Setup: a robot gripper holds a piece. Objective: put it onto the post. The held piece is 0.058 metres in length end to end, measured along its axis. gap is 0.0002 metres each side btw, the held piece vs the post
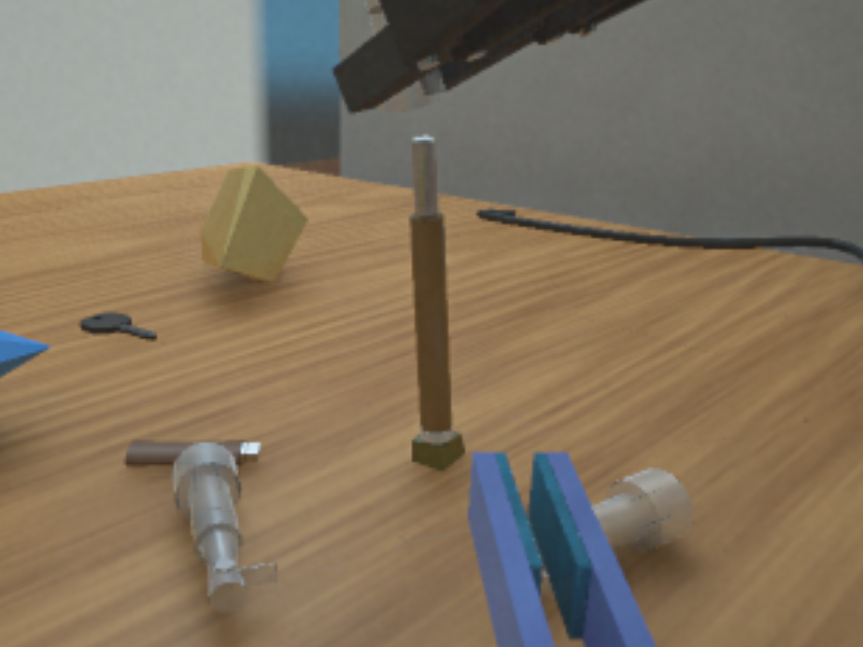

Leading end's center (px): [412, 99]
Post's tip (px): [423, 138]
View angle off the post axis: 78 degrees
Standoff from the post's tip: 11.6 mm
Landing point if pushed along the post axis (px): [414, 141]
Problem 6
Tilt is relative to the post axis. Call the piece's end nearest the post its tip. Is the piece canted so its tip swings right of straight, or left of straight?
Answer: Right
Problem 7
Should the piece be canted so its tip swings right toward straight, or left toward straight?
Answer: Left
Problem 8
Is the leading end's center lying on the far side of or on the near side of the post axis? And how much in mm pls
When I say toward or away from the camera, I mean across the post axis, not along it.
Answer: Hard to tell from this view: probably between 7.0 mm to the near side and 9.0 mm to the far side. I'd look again from closer, or from another side.
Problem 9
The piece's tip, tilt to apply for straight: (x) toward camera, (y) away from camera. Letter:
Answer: x
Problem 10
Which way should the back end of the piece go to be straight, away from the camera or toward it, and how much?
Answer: Away from the camera, 9 degrees.
